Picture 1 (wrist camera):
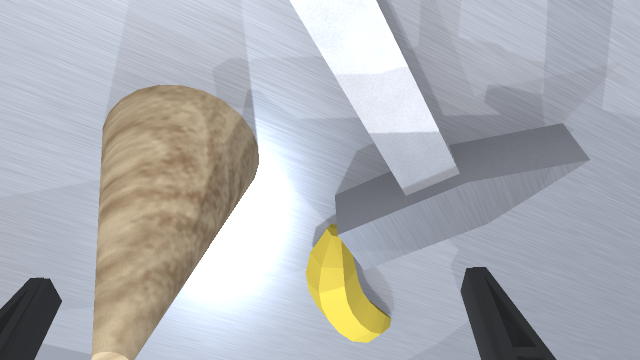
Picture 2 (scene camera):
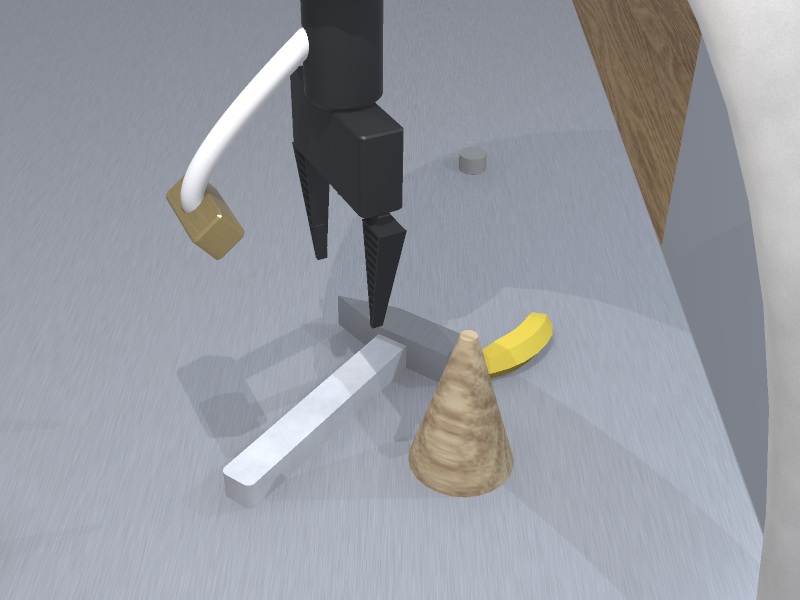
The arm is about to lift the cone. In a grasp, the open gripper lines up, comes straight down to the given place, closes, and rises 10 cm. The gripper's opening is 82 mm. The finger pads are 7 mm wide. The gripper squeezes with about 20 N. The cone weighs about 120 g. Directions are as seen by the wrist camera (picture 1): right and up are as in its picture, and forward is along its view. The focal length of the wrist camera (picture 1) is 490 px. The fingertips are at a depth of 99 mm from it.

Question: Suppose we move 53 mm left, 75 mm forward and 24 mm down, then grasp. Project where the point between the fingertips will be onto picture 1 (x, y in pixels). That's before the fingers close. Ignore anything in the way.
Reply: (136, 306)

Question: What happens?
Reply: It's held firmly, and lifts cleanly.

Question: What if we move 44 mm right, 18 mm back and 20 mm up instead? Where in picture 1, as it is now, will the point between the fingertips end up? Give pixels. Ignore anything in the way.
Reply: (511, 185)

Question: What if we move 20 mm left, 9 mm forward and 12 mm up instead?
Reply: (175, 221)
